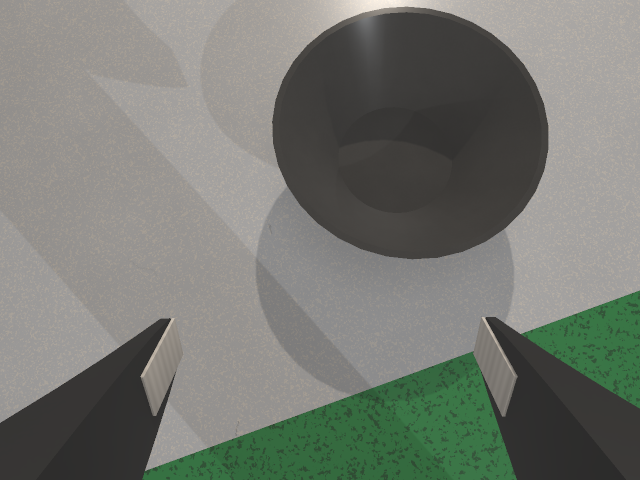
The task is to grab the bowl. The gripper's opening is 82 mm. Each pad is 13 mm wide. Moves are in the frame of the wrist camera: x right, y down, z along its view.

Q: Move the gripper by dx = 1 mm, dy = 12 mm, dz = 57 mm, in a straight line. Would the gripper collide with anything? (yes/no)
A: no
